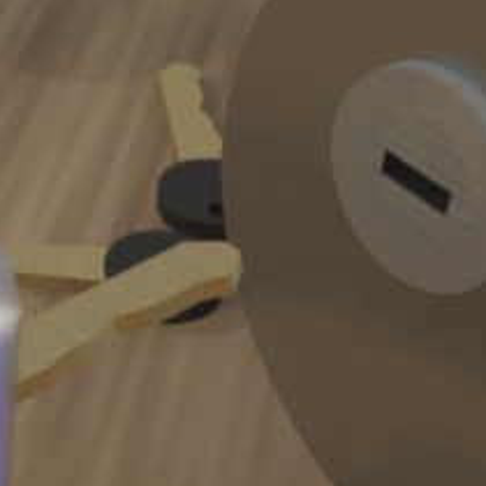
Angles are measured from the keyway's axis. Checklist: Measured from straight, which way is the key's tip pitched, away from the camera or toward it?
The tip is pitched 7° toward the camera.

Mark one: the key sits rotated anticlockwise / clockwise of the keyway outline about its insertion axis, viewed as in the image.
anticlockwise

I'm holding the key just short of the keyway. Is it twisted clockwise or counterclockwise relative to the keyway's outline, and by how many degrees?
Counterclockwise, 9 degrees.

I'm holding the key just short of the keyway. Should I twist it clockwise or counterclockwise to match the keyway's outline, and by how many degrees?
Clockwise, 9 degrees.

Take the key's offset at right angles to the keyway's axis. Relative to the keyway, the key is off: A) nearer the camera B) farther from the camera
B

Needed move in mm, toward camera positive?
12 mm

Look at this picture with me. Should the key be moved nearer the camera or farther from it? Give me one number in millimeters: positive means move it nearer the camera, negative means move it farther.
+12 mm

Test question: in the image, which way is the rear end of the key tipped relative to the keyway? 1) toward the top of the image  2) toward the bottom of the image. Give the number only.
2

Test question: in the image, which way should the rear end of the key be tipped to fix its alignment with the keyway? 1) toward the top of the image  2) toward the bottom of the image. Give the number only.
1
